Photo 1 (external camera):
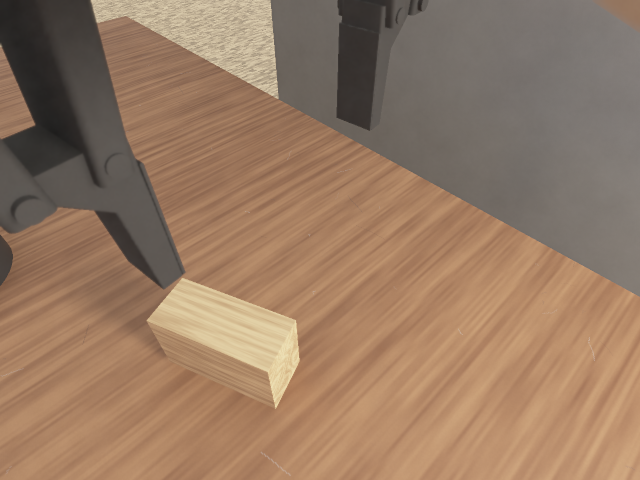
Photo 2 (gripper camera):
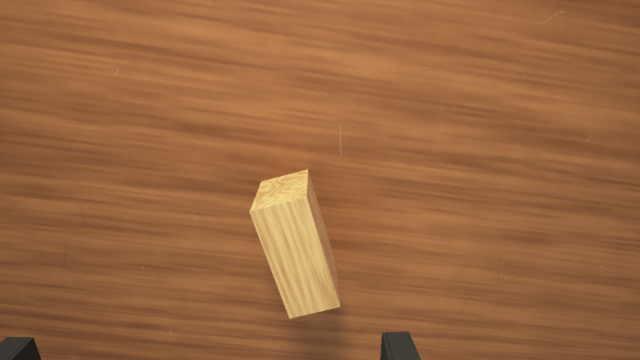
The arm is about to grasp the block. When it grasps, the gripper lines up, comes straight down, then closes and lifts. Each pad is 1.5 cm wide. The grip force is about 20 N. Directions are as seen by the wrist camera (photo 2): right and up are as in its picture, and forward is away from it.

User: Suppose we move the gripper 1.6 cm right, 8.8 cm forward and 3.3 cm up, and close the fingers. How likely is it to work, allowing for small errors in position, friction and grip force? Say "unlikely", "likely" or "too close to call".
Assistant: too close to call
